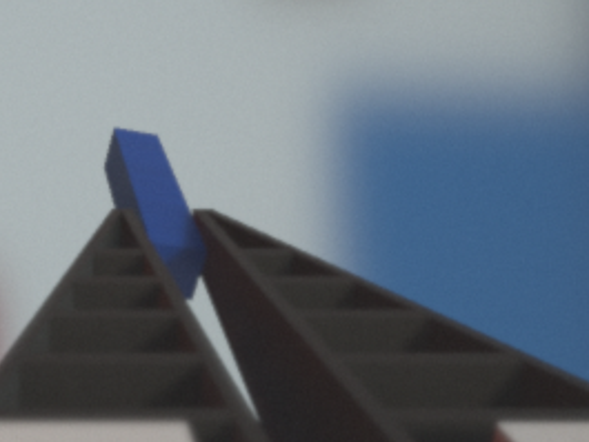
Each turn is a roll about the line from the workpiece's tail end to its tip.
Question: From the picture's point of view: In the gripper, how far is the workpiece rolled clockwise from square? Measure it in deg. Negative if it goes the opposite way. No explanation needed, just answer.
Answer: 10
